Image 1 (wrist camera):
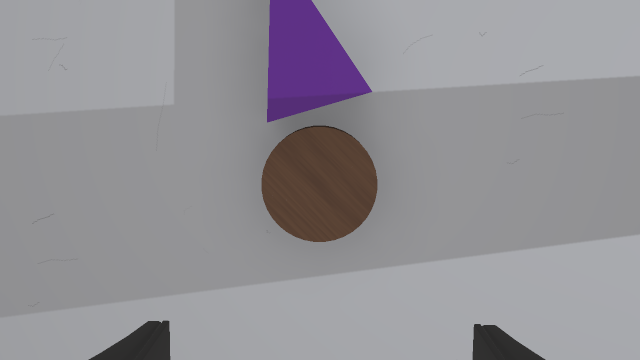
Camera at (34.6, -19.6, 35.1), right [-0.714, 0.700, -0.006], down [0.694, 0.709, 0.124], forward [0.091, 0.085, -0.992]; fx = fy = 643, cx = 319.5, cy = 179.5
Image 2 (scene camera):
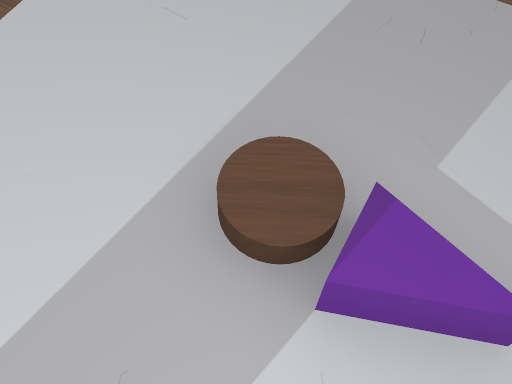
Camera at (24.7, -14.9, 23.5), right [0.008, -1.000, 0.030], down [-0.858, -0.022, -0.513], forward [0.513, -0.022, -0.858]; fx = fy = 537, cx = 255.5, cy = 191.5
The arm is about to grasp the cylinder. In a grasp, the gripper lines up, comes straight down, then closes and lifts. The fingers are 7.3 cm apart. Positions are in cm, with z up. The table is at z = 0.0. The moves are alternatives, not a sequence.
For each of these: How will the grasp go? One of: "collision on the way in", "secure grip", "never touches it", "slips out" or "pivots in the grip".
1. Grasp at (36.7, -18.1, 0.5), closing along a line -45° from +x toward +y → secure grip
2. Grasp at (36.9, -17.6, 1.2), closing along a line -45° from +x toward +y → secure grip
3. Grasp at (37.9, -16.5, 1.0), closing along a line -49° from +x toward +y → secure grip
